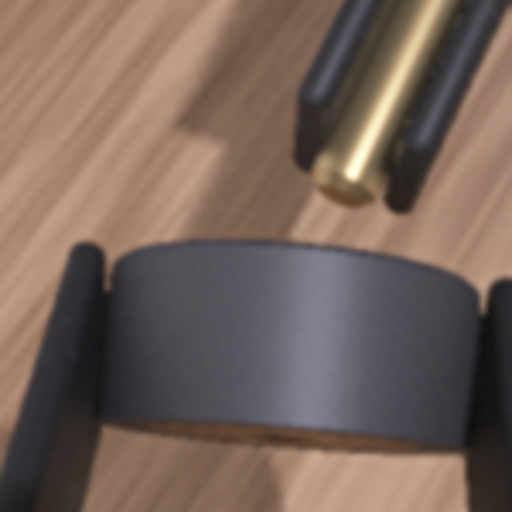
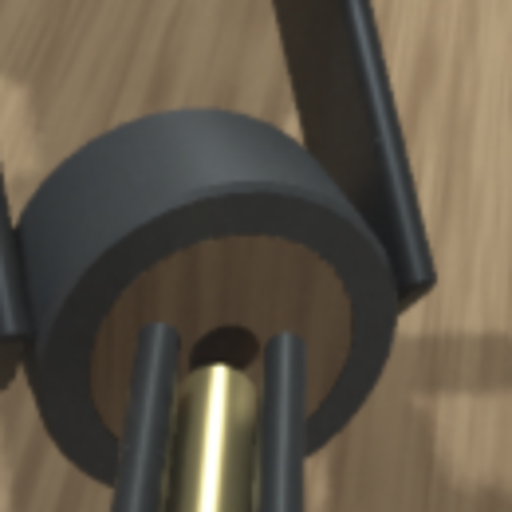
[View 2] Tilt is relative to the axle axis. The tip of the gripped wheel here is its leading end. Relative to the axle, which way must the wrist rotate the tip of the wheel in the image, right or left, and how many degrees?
Left, 21 degrees
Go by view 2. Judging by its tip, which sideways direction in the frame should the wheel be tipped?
Left
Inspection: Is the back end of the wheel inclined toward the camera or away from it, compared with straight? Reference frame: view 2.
The back end is inclined 4° away from the camera.
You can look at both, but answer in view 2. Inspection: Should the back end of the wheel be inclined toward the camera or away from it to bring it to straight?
The back end should be inclined 4° toward the camera.
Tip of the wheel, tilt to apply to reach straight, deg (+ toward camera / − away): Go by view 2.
-4°
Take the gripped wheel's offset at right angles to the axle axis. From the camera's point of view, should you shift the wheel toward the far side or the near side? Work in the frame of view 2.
The near side
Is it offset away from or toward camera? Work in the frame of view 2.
Away
